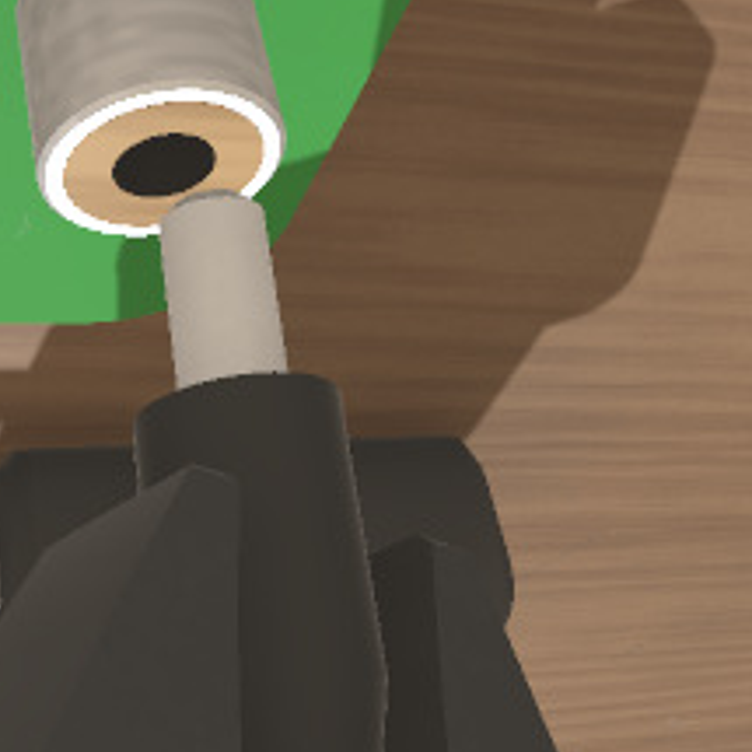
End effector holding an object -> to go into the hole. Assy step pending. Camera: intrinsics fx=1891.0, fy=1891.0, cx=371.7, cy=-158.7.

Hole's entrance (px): (164,165)
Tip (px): (209,205)
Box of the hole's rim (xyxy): [112, 132, 215, 197]
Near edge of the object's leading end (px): (206,190)
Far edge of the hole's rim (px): (170,195)
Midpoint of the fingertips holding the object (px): (260,536)
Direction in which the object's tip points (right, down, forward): [-0.17, -0.81, 0.56]
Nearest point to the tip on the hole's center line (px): (179,244)
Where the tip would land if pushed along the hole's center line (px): (193,127)
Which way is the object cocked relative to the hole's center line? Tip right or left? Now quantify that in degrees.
Right, 3 degrees
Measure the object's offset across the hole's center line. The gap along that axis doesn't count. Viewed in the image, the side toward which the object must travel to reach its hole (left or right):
Left
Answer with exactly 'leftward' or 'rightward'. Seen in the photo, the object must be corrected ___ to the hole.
leftward
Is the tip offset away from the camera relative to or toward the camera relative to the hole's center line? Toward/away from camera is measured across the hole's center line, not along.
Toward
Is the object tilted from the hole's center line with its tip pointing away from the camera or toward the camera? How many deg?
Toward, 10 degrees
